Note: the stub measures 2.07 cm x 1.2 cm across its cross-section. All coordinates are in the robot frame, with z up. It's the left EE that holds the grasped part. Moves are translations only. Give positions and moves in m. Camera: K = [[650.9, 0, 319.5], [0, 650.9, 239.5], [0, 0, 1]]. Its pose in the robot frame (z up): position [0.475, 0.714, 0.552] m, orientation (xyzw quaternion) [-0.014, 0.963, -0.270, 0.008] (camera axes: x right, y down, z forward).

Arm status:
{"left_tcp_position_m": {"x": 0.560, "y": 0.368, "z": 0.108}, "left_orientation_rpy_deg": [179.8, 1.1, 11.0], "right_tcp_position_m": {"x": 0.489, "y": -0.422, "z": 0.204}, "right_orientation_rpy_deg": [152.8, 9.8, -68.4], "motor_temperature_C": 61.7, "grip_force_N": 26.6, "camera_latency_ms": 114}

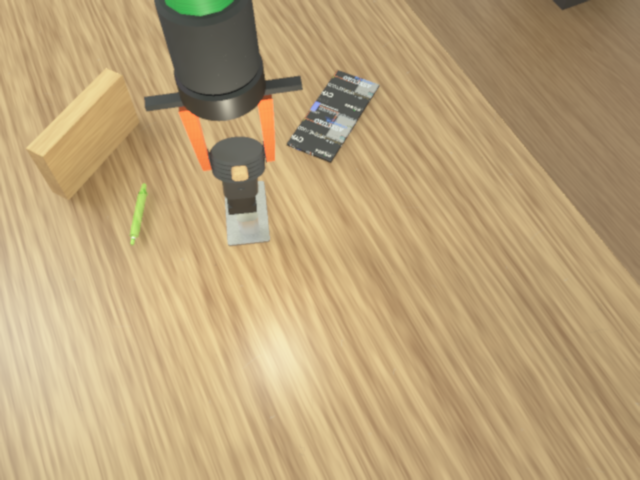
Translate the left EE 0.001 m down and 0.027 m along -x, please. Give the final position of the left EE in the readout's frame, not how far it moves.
{"x": 0.533, "y": 0.368, "z": 0.107}

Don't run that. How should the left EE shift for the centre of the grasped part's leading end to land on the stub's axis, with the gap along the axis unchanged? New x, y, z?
{"x": 0.557, "y": 0.368, "z": 0.108}
